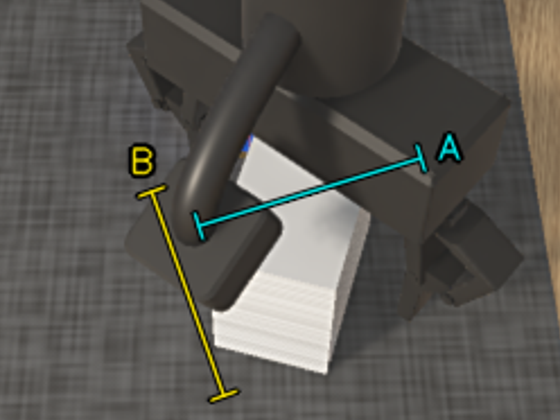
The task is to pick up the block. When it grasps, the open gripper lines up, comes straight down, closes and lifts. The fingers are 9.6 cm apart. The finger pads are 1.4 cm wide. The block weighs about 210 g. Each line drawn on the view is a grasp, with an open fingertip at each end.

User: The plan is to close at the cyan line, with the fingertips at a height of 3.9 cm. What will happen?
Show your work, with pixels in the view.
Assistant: Open fingertips: [198, 225] and [420, 158]
Way in: clear.
The fingers overlap it by 2.7 cm from their tips.
Width at the pads: 6.2 cm
Once gripped, the pads press on it about 15° from head-on.
Weight: about 210 g
Center of mass: [296, 240], 2.0 cm horizontally from the middle of where it's gripped
The pads can hold that.
Answer: It's held firmly, and lifts cleanly.
